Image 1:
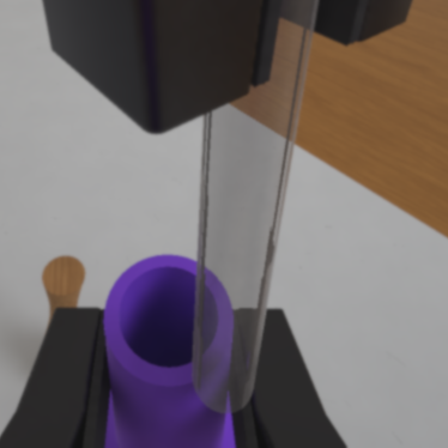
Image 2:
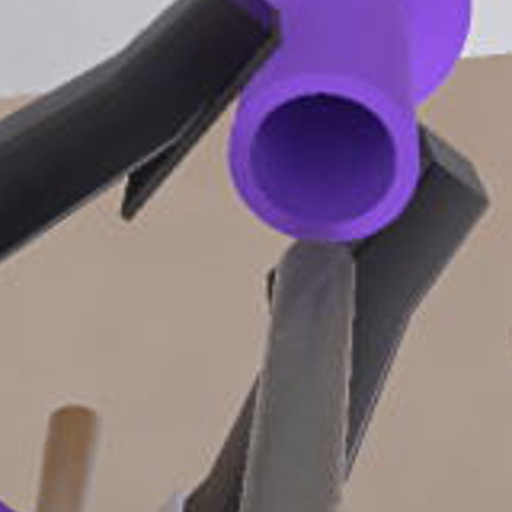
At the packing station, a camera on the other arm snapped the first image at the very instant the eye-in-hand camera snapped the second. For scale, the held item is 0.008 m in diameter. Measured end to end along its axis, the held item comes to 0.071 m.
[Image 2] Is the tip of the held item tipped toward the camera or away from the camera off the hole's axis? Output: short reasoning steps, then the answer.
If it were straight, the held item would be seen about 33° from end-on
It's seen about 35° from end-on
Its tail end leans 35 - 33 = 2° away from the camera, so its tip points toward the camera
Answer: Toward
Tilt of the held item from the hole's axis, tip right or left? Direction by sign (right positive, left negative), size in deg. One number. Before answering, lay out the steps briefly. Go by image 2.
Tip at [316, 268]
20 mm back along its center line: [302, 403]
If it were straight, that would be at [306, 397]
The difference has a component of 4.1 px left
At about 11.46 px/mm, that's 4.1 / 11.46 = 0.4 mm
Its tail end leans asin(0.4 / 20) = 1° that way, so its tip points right
Answer: +1
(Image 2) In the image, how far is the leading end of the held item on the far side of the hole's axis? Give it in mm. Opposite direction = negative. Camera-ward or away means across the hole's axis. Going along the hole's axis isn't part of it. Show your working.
Image 2: tip at [316, 268], hole at [323, 159]
Image 1: tip at [222, 376], hole at [168, 312]
Let g be the gap along the axis, d the offset away from image 2's camera, and s the offset to the right in image 2
s ≈ 0.1 mm
In image 2 it looks 11.0 mm out along the axis: 0.48 g + 0.88 d = 11.0
In image 1 it looks -7.0 mm out along the axis: 0.52 g - 0.69 d + 0.5 s = -7.0
Solving: g = 1.8 mm, d = 11.5 mm
Answer: +11.5
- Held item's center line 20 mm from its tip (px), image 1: [232, 283]
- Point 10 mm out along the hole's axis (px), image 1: [167, 268]
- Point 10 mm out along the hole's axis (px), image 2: [319, 211]
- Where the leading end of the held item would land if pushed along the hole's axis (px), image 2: [316, 258]
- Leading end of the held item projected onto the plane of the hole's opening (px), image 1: [221, 383]
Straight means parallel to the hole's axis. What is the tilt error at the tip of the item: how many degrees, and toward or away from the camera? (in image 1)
2° away from the camera
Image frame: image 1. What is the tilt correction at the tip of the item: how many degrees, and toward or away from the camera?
2° toward the camera
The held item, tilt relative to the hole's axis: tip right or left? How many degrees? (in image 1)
1° left
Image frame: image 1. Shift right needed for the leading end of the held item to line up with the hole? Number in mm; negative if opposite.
-7.8
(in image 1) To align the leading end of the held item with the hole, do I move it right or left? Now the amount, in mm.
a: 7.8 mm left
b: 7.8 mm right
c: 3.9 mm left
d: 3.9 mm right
a
